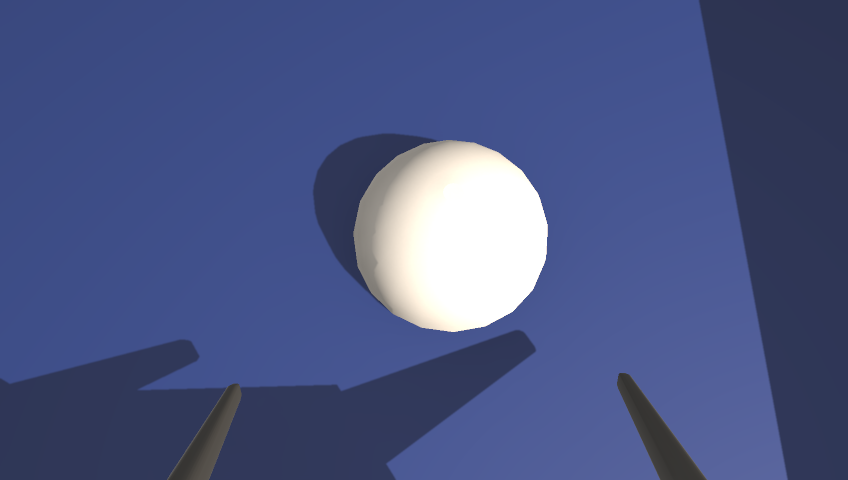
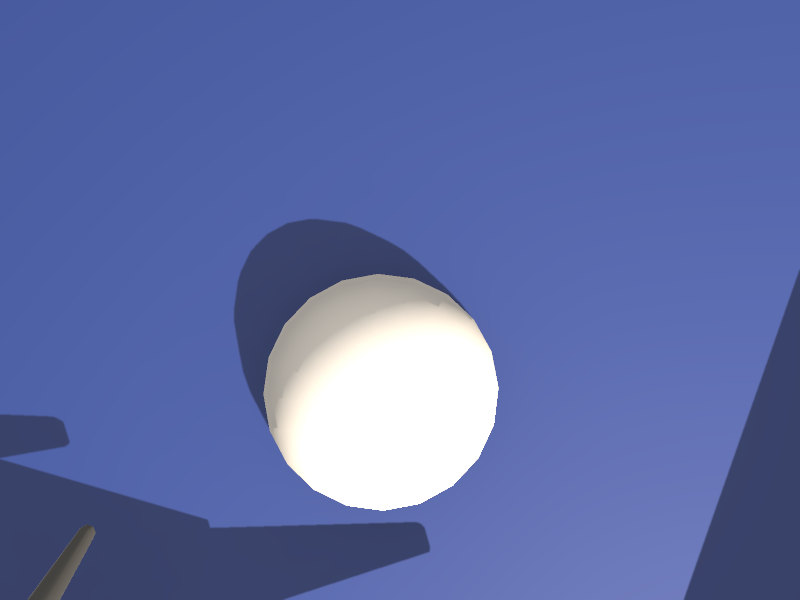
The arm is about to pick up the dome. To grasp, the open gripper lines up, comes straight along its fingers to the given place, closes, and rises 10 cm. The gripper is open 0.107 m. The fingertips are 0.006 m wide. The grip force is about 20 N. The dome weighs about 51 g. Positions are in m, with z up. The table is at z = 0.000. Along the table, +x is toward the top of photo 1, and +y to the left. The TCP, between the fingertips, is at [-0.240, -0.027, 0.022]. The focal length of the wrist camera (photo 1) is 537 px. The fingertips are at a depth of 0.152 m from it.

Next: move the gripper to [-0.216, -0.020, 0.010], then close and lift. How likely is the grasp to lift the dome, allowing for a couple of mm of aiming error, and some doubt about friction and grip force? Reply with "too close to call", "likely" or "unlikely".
unlikely
